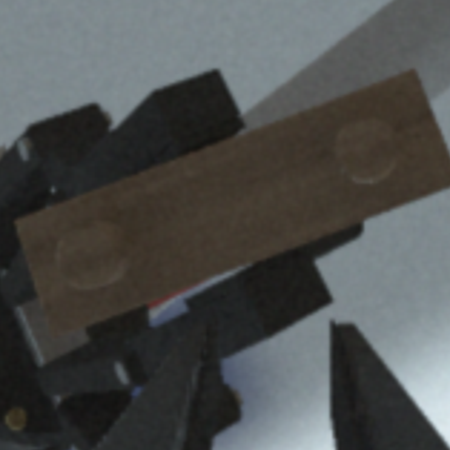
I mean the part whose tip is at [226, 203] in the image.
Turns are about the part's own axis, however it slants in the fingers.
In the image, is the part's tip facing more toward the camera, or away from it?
toward
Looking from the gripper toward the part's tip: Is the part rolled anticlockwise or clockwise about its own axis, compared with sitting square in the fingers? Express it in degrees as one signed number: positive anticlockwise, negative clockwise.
6
